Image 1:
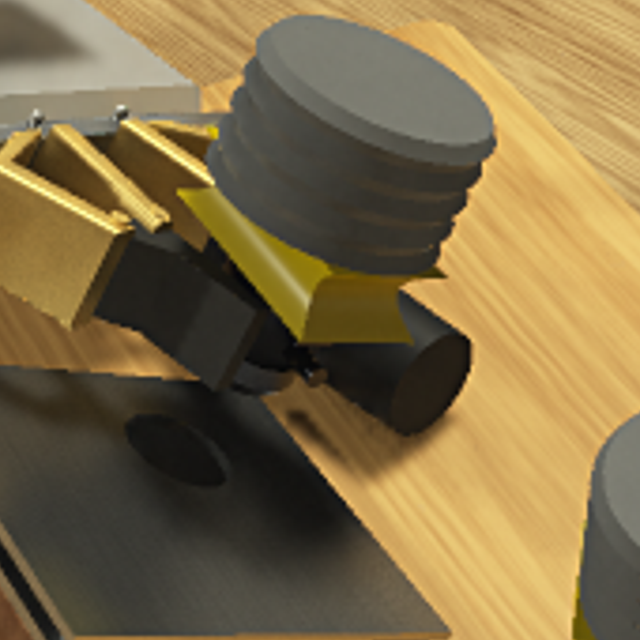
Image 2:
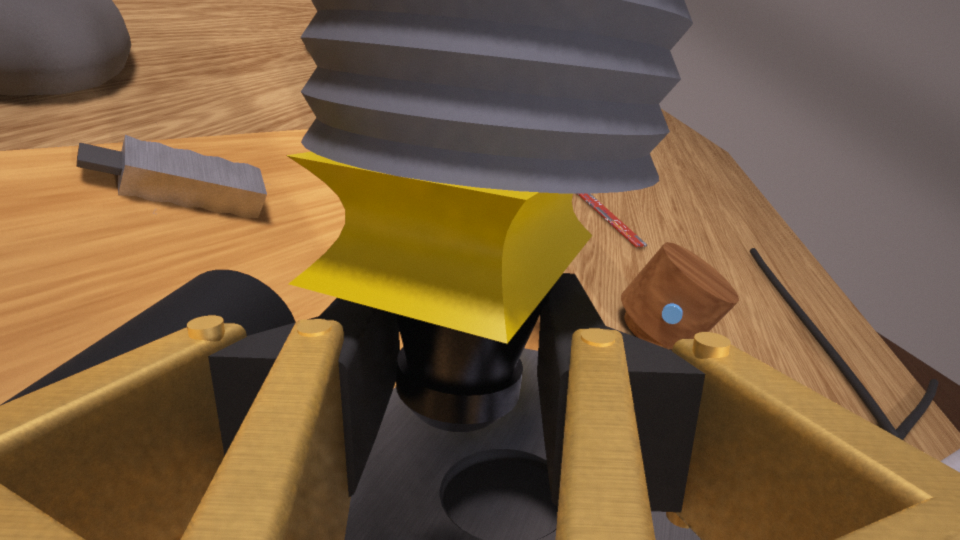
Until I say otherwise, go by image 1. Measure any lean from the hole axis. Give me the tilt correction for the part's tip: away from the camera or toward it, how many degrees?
Toward the camera, 4°
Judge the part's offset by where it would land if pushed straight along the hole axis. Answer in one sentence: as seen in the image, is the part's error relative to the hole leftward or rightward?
Its error is rightward.
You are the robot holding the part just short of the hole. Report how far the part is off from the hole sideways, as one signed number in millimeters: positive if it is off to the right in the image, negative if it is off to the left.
+4.4 mm
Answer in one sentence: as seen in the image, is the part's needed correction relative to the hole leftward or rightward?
Its needed correction is leftward.
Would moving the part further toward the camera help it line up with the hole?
Yes
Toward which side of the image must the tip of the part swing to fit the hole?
Left
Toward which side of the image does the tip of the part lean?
Right
